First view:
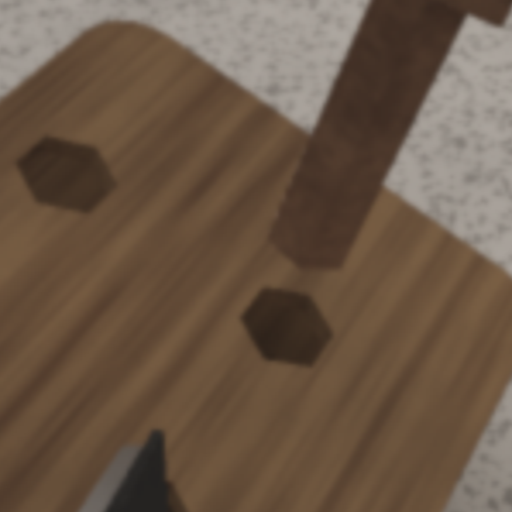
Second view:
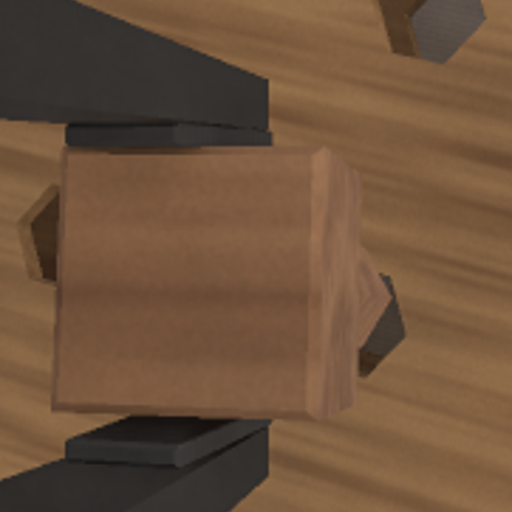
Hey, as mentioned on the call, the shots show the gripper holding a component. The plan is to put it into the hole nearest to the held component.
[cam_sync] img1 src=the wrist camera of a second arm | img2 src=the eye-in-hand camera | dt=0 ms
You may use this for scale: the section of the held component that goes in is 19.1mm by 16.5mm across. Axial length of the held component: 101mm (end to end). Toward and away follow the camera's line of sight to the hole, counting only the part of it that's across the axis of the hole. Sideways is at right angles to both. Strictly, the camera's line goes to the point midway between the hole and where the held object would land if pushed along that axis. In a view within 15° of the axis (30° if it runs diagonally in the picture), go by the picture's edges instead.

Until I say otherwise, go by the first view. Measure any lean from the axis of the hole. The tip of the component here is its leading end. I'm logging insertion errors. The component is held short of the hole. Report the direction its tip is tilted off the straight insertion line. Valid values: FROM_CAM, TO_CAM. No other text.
TO_CAM
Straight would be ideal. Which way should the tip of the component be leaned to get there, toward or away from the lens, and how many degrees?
Away from the lens, 7.2°
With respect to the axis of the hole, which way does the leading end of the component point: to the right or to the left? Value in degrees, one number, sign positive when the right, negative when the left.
5.0
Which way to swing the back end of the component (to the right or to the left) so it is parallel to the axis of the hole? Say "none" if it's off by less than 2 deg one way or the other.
Right
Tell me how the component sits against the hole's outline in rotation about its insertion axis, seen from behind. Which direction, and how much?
Counterclockwise, 13.9 degrees
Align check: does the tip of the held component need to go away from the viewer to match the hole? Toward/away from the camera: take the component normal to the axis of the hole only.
No
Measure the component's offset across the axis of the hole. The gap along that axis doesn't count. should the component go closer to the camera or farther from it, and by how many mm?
closer to the camera, 3 mm
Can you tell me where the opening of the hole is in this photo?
(287, 326)
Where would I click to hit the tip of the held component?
(308, 239)
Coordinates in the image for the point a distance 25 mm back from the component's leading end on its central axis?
(349, 152)
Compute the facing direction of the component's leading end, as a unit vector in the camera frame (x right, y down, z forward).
[-0.39, 0.69, 0.61]
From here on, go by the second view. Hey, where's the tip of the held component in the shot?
(334, 296)
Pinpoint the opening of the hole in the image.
(349, 319)
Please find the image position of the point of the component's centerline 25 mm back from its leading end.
(309, 293)
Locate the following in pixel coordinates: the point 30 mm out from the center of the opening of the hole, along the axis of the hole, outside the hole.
(298, 330)
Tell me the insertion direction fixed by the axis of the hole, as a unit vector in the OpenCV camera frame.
[0.28, 0.03, 0.96]
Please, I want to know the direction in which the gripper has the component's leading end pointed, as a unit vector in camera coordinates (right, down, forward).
[0.15, 0.10, 0.98]
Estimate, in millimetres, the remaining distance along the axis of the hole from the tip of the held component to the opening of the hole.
24 mm
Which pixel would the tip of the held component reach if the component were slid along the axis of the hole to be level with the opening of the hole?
(372, 290)
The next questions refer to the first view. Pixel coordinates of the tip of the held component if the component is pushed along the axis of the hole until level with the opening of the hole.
(270, 302)
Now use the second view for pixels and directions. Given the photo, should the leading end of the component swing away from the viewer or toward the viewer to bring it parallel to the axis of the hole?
Toward
